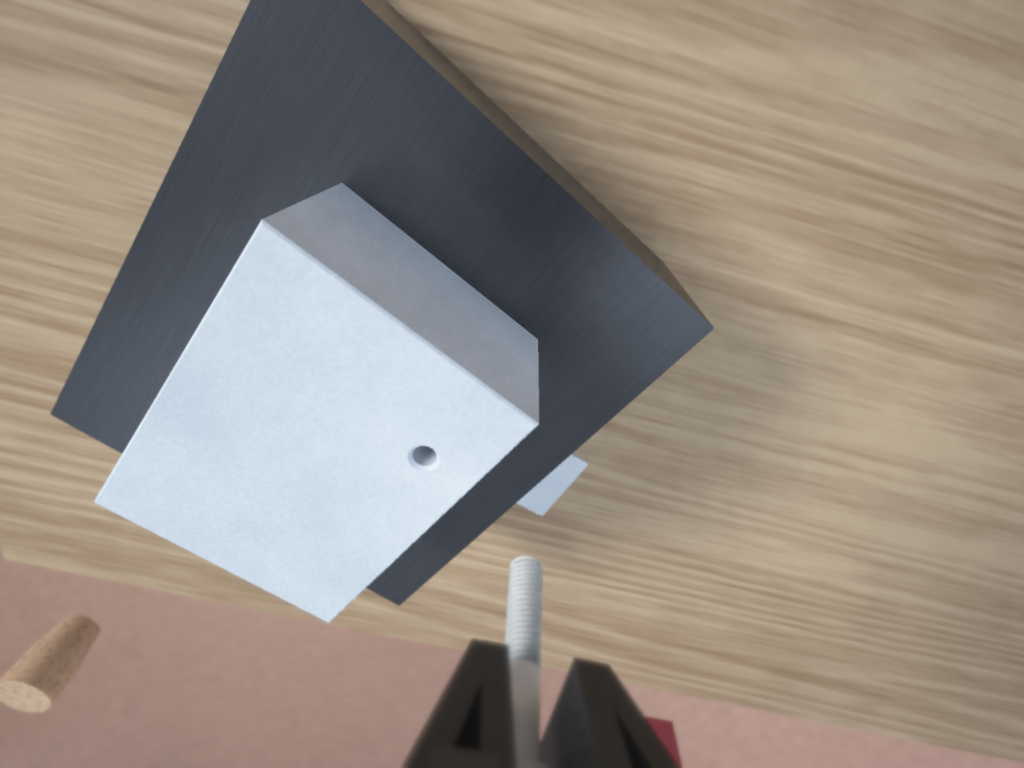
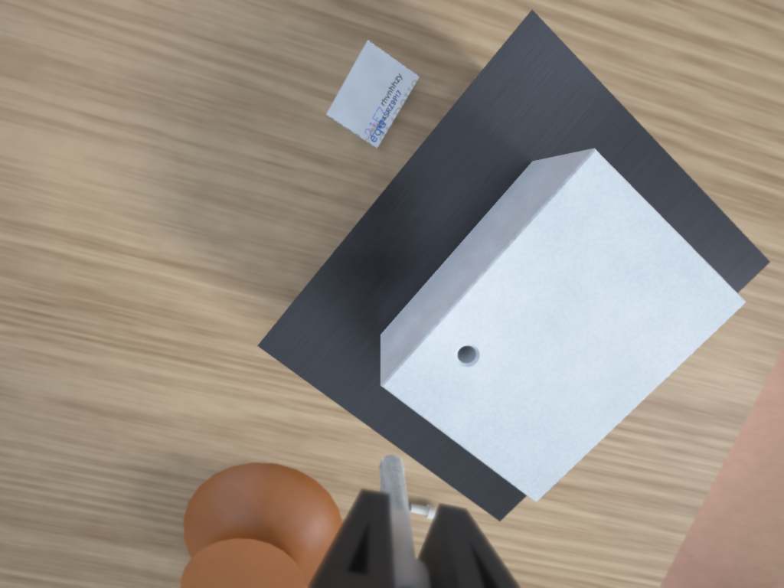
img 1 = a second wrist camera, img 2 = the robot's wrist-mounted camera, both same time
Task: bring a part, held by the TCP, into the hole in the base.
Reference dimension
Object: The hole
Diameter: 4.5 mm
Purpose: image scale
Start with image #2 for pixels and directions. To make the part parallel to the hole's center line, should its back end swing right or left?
left
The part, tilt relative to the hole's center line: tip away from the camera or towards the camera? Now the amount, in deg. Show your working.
Tip at [391, 464]
20 mm back along its center line: [399, 568]
If it were straight, that would be at [396, 579]
The difference has a component of 9.1 px towards the camera
At about 7.05 px/mm, that's 9.1 / 7.05 = 1.3 mm
Its back end leans asin(1.3 / 20) = 4° that way, so its tip points away from the camera
So: away, 4°
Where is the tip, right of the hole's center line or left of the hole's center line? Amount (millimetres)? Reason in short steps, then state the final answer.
Tip at [391, 464], hole at [467, 355]
Gap along the axis ≈ 29.2 mm
Pushed straight in, it lands at [388, 382]
Its miss has a component of 83.6 px left
Scale that way ≈ 4.27 px/mm
Offset = 83.6 / 4.27 = 19.6 mm
So: left, 19.6 mm
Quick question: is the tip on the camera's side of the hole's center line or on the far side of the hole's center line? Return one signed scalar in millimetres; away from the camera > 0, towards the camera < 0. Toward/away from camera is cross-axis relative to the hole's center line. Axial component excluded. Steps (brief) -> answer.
Image #2: tip at [391, 464], hole at [467, 355]
Image #1: tip at [526, 565], hole at [423, 458]
Let g be the gap along the axis, d the offset away from image #2's camera, and s the offset to the right in image #2
s ≈ -19.6 mm
In image #2 it looks 10.0 mm out along the axis: 0.44 g + 0.87 d + 0.21 s = 10.0
In image #1 it looks 9.1 mm out along the axis: 0.63 g - 0.65 d + 0.42 s = 9.1
Solving: g = 29.1 mm, d = 1.5 mm
So: 1.5
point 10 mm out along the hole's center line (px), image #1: [412, 496]
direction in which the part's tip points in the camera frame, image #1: [0.05, -0.54, 0.84]
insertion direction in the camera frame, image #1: [0.03, -0.47, 0.88]
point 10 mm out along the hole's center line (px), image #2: [477, 374]
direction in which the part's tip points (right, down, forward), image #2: [-0.06, -0.16, 0.99]
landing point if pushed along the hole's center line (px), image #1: [528, 429]
